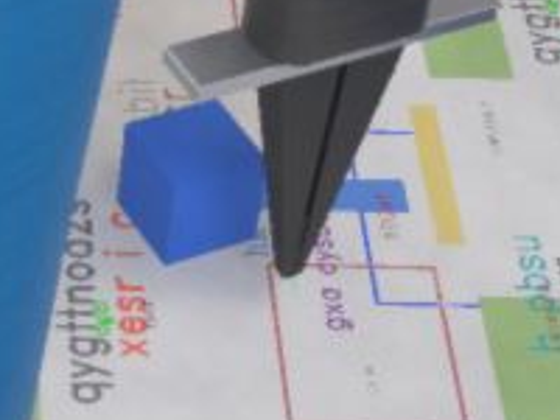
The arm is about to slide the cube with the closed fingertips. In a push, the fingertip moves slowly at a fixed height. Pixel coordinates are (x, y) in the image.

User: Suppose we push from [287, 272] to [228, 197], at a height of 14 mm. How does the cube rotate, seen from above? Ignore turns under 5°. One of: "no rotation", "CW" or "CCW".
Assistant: CCW
